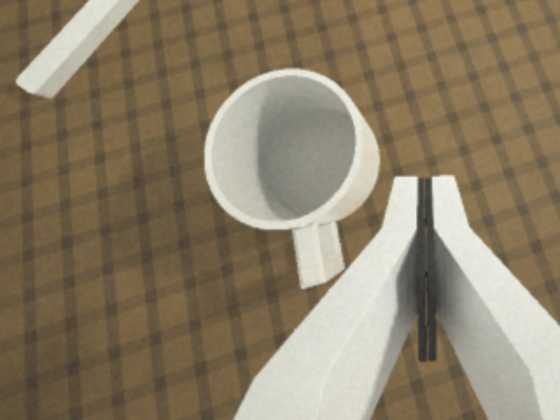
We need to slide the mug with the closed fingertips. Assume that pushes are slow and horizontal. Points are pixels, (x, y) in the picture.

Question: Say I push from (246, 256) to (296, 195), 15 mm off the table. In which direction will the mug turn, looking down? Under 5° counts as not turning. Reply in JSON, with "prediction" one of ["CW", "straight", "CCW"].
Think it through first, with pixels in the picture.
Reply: In the picture, it goes mostly up.
The center of mass is at (310, 166). Projected to the push's height, it's at (318, 169).
The push's line passes through the center of mass.
Pushing up, through the center of mass, slides it with almost no turn.
Answer: {"prediction": "straight"}
